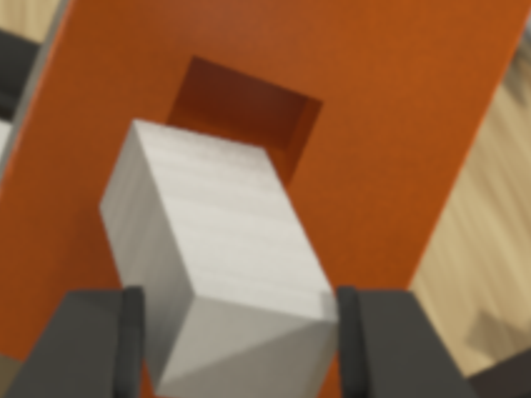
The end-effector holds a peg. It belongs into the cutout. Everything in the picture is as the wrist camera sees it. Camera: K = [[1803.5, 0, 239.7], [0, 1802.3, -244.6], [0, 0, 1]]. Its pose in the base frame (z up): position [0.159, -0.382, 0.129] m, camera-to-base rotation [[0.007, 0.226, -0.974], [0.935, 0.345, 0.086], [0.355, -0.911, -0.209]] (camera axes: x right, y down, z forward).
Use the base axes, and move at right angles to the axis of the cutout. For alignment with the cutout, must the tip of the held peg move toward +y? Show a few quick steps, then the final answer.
Move to the right ≈ 5.6 mm, along [0.01, 0.95, 0.32]
Move away from the viewer ≈ -0.4 mm, along [0.00, 0.32, -0.95]
y: 5.6 × 0.95 + -0.4 × 0.32 = 5.2 mm
So: Yes
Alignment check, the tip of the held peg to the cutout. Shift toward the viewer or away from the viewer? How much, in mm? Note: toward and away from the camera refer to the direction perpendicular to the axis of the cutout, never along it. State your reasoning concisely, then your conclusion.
Tip at (182, 178), cutout at (240, 122)
Gap along the axis ≈ 12.0 mm
Pushed straight in, it lands at (185, 124)
Its miss has a component of 3.9 px away from the viewer
Scale that way ≈ 9.15 px/mm
Offset = 3.9 / 9.15 = 0.4 mm
So: 0.4 mm toward
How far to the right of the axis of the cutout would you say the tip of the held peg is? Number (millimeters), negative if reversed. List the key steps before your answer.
Tip at (182, 178), cutout at (240, 122)
Gap along the axis ≈ 12.0 mm
Pushed straight in, it lands at (185, 124)
Its miss has a component of 54.8 px to the left
Scale that way ≈ 9.85 px/mm
Offset = 54.8 / 9.85 = 5.6 mm
So: -5.6
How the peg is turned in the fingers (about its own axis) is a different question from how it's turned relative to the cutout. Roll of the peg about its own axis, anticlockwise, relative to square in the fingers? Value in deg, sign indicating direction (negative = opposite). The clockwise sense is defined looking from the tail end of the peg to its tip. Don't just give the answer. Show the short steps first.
Across its tip, its midline runs from (116, 163) to (246, 192)
Square in the fingers, that would run from (112, 186) to (250, 169)
So it's rolled about 21° clockwise
So: -21
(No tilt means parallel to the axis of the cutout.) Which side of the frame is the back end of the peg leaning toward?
Right
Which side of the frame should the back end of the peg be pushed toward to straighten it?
Left
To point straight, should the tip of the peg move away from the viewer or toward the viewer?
away
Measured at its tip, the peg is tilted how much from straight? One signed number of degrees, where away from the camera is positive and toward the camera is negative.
-4°
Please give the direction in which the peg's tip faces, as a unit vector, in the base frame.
[-0.97, -0.24, 0.00]
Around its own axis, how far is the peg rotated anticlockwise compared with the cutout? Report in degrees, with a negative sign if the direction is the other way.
0
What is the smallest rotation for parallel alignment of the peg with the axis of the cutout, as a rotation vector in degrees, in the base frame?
[0, 0, -14]
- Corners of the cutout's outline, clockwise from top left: (192, 54), (324, 101), (287, 189), (157, 143)
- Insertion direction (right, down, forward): [0.00, -0.22, 0.97]
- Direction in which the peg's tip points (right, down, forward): [-0.23, -0.30, 0.93]
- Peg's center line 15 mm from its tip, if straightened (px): (176, 256)
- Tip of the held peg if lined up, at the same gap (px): (240, 175)
